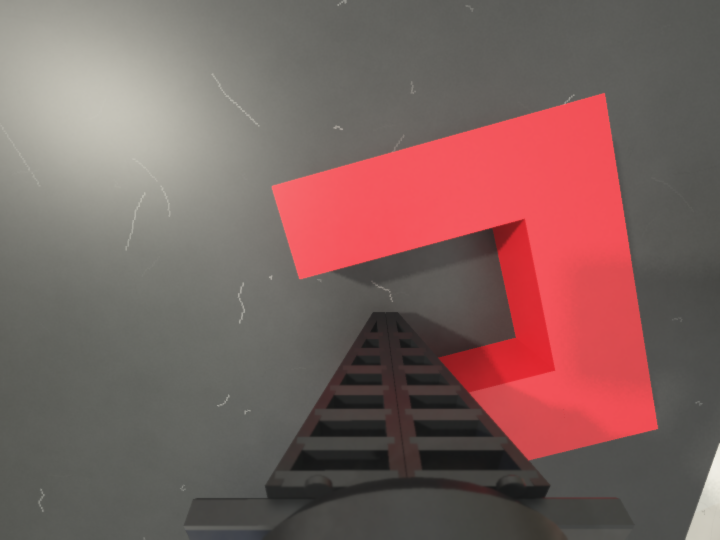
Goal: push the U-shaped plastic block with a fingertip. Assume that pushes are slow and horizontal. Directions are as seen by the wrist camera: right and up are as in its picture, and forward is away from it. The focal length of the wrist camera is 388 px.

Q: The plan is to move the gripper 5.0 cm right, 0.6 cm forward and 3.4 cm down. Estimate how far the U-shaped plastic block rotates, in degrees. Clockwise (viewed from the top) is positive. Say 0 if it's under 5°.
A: -32

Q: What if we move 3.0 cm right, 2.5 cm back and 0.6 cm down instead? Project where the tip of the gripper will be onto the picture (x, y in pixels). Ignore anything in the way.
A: [486, 348]

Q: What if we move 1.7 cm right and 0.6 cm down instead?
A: [430, 334]

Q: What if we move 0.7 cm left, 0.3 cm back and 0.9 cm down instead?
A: [367, 343]

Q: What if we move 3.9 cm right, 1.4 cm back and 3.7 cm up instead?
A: [504, 213]
